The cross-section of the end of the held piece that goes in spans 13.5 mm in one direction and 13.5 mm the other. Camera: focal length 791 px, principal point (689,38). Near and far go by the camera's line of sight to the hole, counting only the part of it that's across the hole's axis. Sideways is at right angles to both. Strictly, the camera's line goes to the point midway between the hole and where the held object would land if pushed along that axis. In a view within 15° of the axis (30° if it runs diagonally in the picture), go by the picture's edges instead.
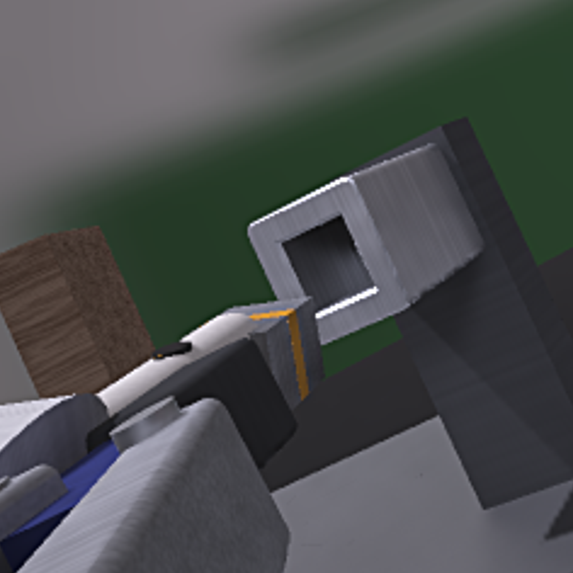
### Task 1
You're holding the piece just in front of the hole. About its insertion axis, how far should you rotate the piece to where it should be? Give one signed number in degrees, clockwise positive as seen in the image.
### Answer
-18°
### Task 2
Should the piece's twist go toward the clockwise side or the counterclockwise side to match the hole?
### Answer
counterclockwise
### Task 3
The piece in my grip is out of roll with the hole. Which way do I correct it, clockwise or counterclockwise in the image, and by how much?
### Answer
Counterclockwise, by 18°.
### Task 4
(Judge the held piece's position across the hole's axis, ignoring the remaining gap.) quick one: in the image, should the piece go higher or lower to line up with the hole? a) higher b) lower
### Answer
a
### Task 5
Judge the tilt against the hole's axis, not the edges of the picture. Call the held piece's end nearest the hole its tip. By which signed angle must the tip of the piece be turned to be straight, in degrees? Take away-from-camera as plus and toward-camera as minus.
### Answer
-13°
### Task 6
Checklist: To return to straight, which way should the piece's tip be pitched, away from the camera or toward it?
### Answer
The tip should be pitched 13° toward the camera.
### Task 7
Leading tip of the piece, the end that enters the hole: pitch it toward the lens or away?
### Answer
Toward the lens
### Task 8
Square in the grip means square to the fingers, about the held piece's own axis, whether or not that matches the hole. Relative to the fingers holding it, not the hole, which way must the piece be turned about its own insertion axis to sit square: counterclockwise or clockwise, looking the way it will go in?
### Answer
Counterclockwise
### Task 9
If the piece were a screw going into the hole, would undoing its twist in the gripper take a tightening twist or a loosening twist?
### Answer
It would take a loosening twist of 18 degrees.
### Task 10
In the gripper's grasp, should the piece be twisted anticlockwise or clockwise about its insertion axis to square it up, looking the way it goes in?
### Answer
Anticlockwise
